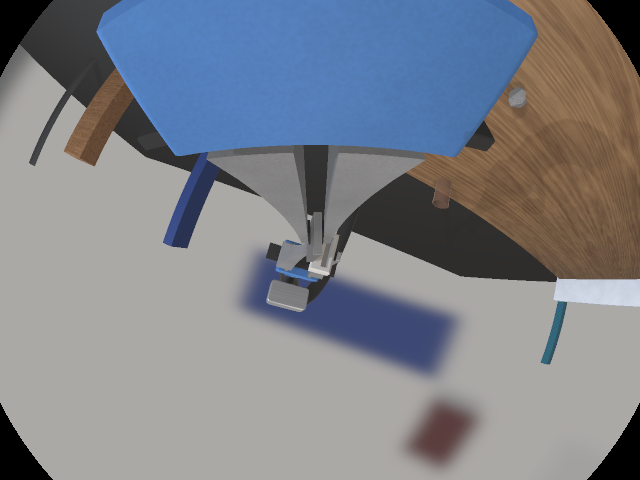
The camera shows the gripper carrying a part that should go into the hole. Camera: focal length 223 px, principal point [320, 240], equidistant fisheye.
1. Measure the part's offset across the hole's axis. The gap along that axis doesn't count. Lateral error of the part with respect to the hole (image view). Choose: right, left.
Left

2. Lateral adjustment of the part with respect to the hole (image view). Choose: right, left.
Right

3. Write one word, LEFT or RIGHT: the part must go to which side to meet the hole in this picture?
RIGHT

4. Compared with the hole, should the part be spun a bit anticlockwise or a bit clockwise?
clockwise

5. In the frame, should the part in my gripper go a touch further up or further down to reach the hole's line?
down

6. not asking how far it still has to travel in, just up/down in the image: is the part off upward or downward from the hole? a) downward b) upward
b

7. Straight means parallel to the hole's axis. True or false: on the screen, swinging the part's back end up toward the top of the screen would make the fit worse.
False

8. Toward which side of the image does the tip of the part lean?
Left

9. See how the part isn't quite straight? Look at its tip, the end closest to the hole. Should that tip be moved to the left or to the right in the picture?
Right

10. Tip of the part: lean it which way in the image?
Right
